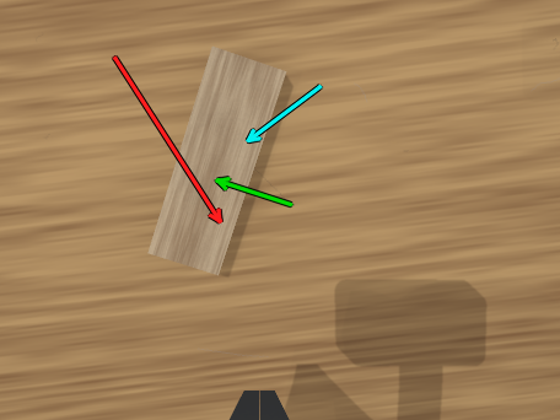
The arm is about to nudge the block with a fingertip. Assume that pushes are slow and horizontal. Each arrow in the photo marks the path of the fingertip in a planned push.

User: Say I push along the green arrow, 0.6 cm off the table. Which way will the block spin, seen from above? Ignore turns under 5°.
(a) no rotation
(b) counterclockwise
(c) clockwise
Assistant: c

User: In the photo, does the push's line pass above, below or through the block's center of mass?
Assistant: Below it

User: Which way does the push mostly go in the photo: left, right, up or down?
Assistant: left
